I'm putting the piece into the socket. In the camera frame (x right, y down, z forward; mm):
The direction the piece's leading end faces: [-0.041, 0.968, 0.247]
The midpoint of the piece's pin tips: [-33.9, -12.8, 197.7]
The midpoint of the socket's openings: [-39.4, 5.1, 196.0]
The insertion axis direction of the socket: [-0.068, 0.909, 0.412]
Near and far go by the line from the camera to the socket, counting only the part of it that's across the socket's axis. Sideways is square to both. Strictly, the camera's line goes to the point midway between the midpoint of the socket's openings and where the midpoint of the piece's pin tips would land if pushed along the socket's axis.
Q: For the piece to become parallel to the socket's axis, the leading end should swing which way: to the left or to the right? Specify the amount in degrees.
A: 0°

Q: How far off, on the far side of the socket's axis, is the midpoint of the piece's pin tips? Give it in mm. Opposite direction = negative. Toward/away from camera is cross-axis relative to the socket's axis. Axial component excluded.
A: 8.0

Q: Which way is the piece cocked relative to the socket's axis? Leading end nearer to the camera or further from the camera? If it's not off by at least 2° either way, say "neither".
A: Nearer

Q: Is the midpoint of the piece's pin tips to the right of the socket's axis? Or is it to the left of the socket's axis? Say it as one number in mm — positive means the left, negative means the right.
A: -5.9
